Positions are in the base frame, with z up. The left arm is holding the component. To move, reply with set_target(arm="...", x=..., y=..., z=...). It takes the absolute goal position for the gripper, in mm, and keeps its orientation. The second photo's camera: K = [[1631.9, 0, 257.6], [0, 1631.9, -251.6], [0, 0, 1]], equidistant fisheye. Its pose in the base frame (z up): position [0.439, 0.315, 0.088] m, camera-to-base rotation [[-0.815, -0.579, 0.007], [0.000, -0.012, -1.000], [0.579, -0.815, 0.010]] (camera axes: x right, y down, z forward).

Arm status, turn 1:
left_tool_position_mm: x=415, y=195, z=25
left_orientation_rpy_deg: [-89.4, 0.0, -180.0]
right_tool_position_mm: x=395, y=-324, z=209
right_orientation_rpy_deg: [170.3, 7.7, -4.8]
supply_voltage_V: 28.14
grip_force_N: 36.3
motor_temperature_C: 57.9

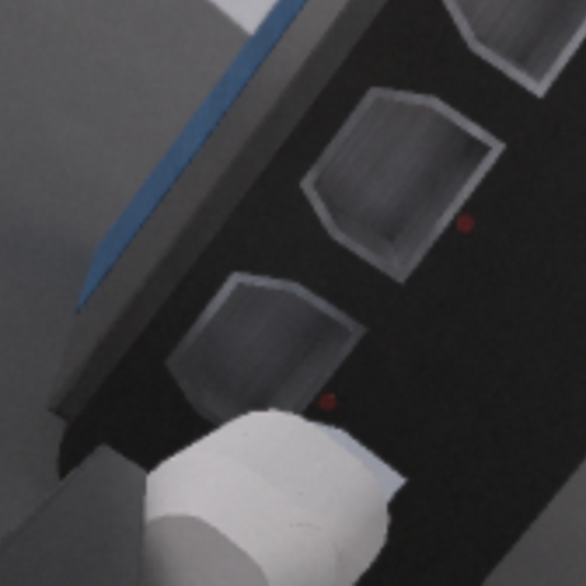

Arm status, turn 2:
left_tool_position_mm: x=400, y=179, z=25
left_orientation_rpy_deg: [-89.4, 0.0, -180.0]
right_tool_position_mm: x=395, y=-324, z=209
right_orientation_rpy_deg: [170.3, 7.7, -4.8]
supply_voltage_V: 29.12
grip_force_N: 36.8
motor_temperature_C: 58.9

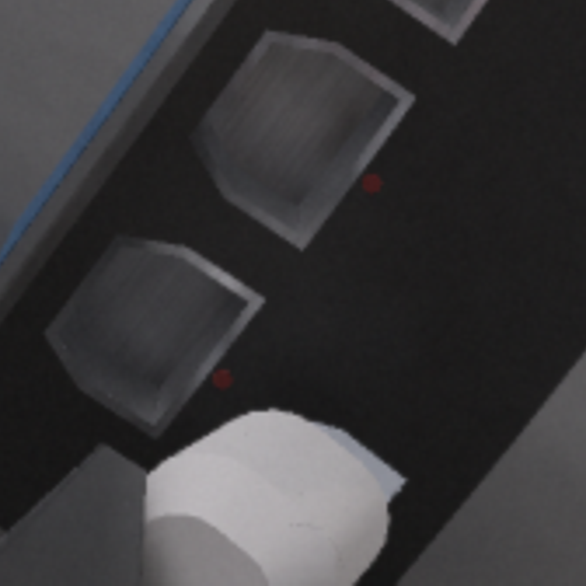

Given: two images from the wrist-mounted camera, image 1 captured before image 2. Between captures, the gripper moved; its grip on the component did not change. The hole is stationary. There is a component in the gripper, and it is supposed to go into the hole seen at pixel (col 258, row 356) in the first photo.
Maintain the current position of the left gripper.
set_target(arm="left", x=400, y=179, z=25)
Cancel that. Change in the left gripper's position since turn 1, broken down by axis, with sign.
x=-15, y=-16, z=0
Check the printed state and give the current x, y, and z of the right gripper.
x=395, y=-324, z=209
